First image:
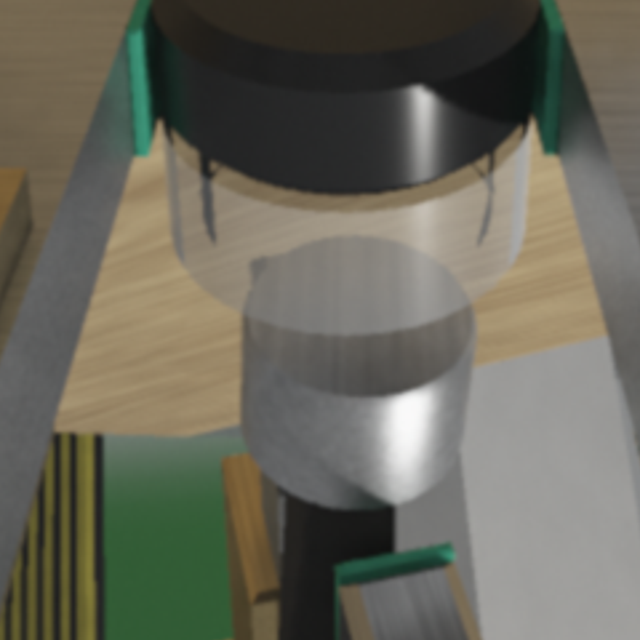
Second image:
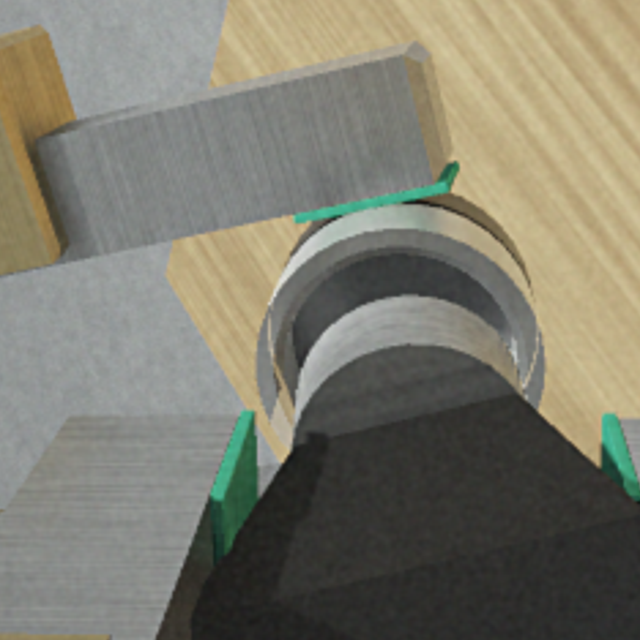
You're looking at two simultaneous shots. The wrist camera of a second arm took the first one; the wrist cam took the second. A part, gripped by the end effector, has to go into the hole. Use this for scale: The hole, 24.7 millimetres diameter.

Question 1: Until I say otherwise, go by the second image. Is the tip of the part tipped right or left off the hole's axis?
left

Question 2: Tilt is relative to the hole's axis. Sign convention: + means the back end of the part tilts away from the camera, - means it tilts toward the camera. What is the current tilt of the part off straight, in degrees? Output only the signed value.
+2

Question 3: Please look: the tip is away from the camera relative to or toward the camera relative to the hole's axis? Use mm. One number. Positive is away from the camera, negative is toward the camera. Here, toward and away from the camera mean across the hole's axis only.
-1.5
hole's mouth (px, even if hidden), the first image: (347, 211)
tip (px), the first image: (360, 310)
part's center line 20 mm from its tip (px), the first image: (349, 459)
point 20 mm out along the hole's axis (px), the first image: (348, 383)
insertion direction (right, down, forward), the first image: [-0.01, -0.88, -0.47]
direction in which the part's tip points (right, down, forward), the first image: [0.05, -0.86, -0.51]
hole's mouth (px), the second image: (400, 370)
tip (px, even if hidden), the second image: (409, 398)
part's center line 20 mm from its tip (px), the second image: (418, 491)
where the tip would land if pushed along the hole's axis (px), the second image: (412, 357)
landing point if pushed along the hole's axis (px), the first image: (359, 200)

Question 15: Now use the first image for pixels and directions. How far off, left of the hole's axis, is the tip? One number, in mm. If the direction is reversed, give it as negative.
-1.1

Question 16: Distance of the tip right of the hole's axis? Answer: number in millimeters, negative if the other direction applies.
1.1
